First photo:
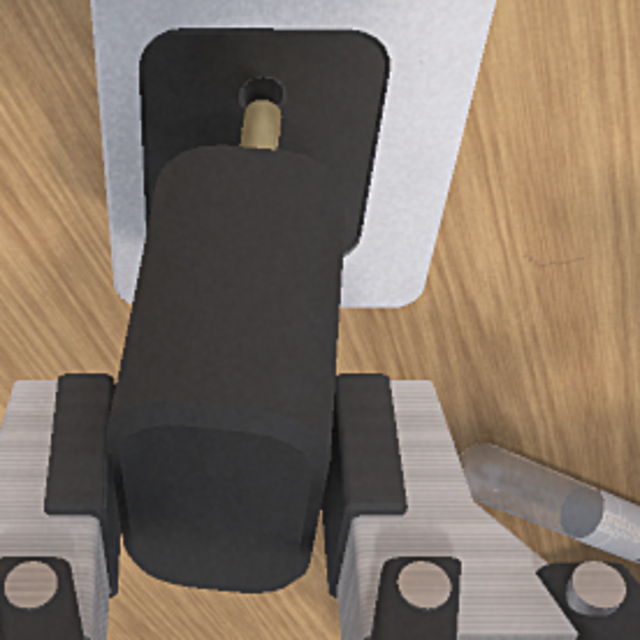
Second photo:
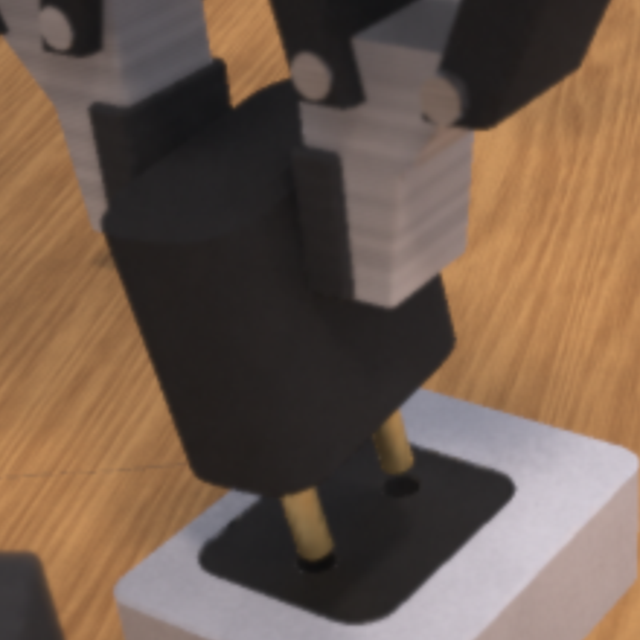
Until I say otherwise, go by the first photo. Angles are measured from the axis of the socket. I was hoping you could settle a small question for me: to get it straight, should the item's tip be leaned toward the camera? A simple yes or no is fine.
No
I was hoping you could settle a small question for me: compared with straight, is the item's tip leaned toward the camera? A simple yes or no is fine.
Yes
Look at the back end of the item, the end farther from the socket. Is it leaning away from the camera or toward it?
Away
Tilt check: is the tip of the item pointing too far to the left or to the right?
right
